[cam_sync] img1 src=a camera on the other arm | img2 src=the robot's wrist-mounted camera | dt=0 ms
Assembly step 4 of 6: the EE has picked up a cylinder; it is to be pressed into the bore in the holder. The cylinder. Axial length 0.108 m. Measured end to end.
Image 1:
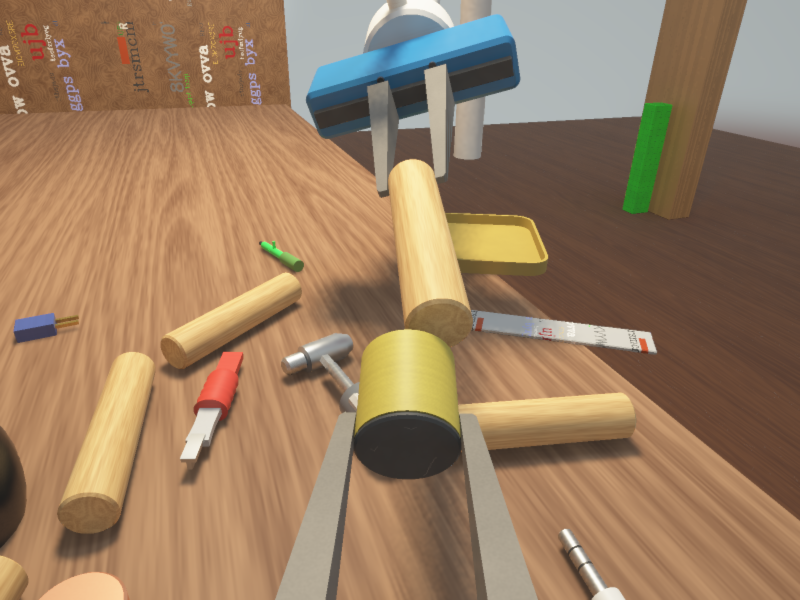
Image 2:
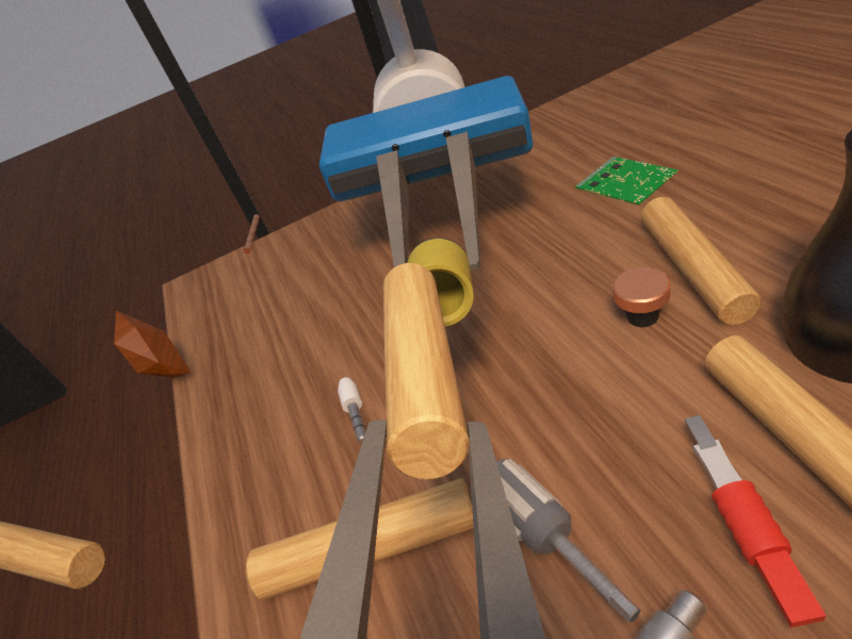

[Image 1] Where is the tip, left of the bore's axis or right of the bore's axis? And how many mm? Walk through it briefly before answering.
Tip at (439, 327), bore at (407, 363)
Gap along the axis ≈ 6.2 mm
Pushed straight in, it lands at (440, 340)
Its miss has a component of 32.8 px right
Scale that way ≈ 2.99 px/mm
Offset = 32.8 / 2.99 = 11.0 mm
Final answer: 11.0 mm right
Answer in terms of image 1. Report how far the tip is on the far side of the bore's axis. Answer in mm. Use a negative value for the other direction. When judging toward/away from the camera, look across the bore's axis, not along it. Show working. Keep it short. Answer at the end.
Image 1: tip at (439, 327), bore at (407, 363)
Image 2: tip at (409, 286), bore at (438, 296)
Let g be the gap along the axis, d the offset away from image 1's camera, and s the offset to the right in image 1
s ≈ 10.9 mm
In image 1 it looks 12.1 mm out along the axis: 0.73 g - 0.68 d + 0.03 s = 12.1
In image 2 it looks -4.7 mm out along the axis: 0.44 g + 0.88 d + 0.18 s = -4.7
Solving: g = 6.2 mm, d = -10.7 mm
Final answer: -10.7
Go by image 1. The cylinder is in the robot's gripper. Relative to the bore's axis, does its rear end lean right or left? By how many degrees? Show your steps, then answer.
Tip at (439, 327)
50 mm back along its center line: (423, 245)
If it were straight, that would be at (434, 243)
The difference has a component of 10.5 px left
At about 2.47 px/mm, that's 10.5 / 2.47 = 4.3 mm
Its rear end leans asin(4.3 / 50) = 5° that way, so its tip points right
Final answer: 5° left
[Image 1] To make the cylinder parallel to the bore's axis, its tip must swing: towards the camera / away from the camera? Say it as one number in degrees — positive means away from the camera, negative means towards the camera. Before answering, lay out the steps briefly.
Tip at (439, 327)
50 mm back along its center line: (423, 245)
If it were straight, that would be at (434, 243)
The difference has a component of 2.1 px away from the camera
At about 2.04 px/mm, that's 2.1 / 2.04 = 1.0 mm
Its rear end leans asin(1.0 / 50) = 1° that way, so its tip points towards the camera
Final answer: 1
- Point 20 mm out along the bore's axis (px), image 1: (408, 323)
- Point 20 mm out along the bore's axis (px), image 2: (438, 317)
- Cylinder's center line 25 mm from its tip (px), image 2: (412, 312)
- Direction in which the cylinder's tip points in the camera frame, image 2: [-0.07, -0.47, 0.88]
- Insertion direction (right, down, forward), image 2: [0.01, -0.47, 0.88]
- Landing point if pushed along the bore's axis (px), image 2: (409, 280)
